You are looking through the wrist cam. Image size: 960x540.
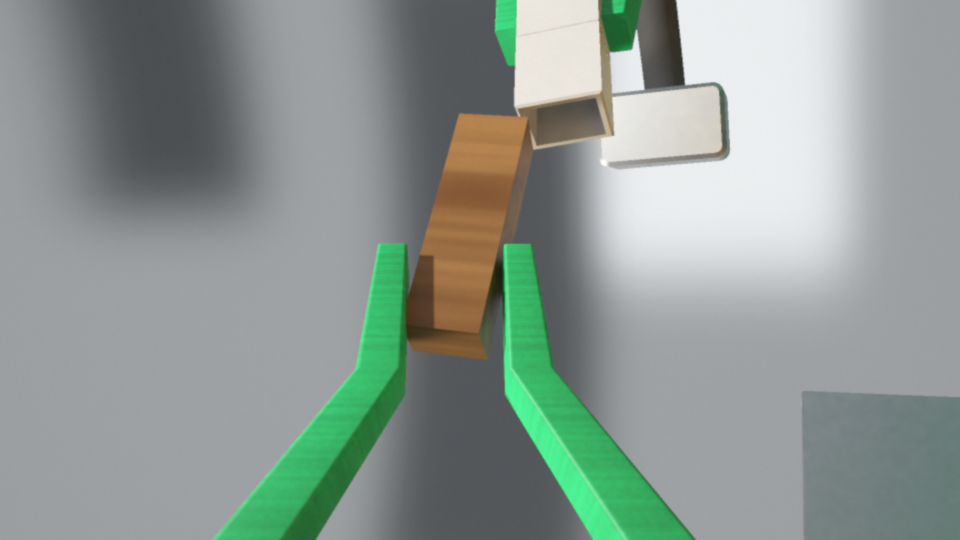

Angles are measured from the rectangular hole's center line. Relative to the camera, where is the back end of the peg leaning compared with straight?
Away from the camera

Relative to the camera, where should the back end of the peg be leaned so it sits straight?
Toward the camera

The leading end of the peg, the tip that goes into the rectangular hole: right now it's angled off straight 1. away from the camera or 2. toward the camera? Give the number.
2

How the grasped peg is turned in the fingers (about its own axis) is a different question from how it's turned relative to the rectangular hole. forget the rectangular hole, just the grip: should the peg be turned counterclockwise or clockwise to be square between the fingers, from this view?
clockwise

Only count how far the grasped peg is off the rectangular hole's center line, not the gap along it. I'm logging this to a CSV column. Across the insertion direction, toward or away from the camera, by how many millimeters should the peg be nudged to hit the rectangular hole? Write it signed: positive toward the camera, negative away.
-2

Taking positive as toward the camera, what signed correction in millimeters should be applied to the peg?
-2 mm

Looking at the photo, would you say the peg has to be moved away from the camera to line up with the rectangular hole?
Yes

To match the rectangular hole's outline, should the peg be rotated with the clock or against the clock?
against

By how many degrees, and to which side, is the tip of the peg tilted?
9.3° to the right

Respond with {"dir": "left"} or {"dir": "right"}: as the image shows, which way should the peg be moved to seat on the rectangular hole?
{"dir": "right"}
